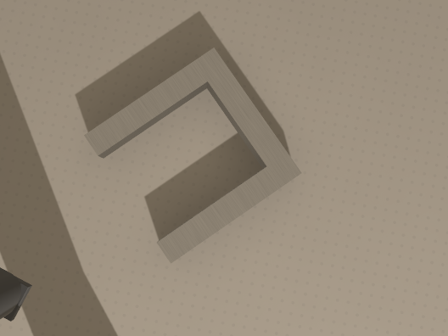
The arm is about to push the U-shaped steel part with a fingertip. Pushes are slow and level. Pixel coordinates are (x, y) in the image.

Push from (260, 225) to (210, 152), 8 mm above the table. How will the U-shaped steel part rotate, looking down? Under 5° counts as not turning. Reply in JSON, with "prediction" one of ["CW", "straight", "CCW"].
{"prediction": "straight"}
